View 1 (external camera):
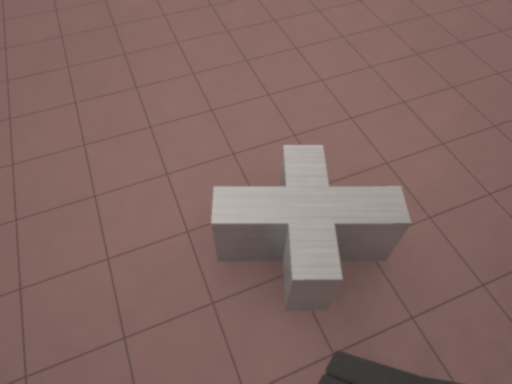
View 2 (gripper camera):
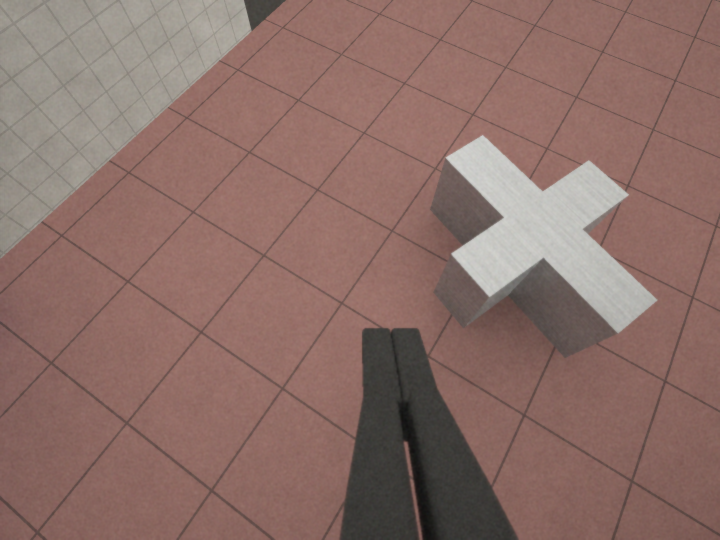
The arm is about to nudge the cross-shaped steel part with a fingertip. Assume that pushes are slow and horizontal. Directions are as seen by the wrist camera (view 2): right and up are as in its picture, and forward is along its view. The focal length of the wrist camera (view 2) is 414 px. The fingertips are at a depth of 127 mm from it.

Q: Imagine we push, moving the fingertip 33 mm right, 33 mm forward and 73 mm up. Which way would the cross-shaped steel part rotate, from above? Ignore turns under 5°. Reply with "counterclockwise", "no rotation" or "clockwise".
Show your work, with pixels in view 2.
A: The push goes from (390, 344) to (470, 138).
In view 2, it goes mostly up.
The center of mass is at (524, 247). Projected to the push's height, it's at (536, 231).
The push's line passes left of the center of mass.
Pushing up, left of the center of mass, turns it clockwise.
Answer: clockwise
